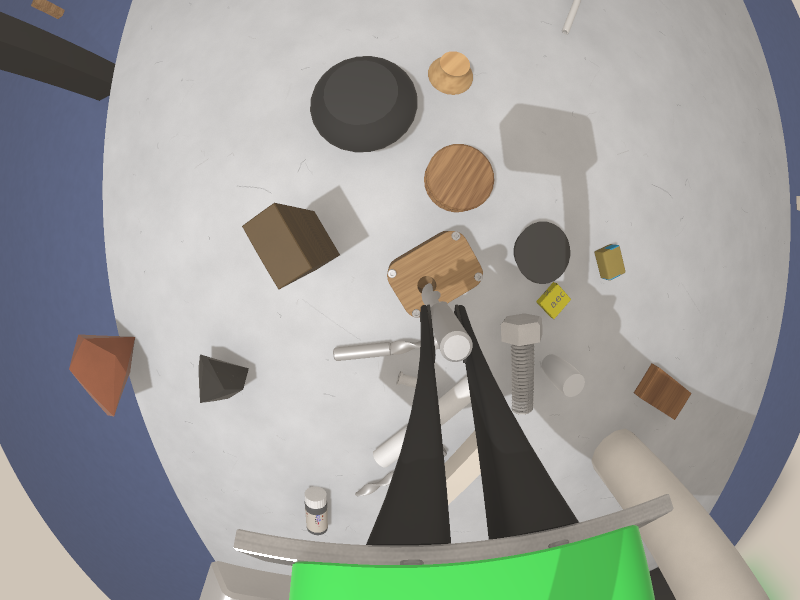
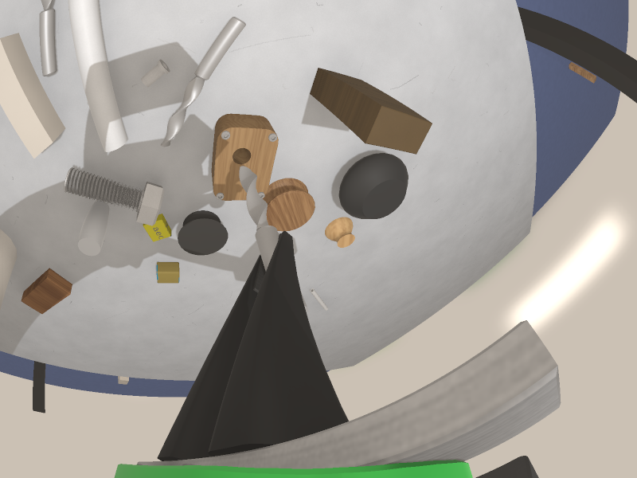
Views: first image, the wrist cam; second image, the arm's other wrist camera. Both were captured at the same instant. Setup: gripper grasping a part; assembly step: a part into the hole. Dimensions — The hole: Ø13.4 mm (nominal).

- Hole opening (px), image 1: (426, 285)
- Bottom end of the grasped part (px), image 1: (428, 291)
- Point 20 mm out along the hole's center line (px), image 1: (429, 290)
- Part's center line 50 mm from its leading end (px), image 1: (438, 310)
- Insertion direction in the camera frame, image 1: [-0.01, -0.21, 0.98]
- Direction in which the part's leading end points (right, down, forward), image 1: [-0.01, -0.20, 0.98]
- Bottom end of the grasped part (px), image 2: (246, 171)
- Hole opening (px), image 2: (241, 156)
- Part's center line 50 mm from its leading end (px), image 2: (262, 223)
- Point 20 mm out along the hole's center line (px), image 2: (245, 170)
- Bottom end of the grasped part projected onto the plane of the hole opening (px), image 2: (241, 155)
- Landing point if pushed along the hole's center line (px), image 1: (425, 286)
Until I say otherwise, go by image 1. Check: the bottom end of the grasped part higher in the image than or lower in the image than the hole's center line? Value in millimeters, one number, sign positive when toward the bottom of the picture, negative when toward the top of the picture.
0
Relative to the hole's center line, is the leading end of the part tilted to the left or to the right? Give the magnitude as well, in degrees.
0 deg
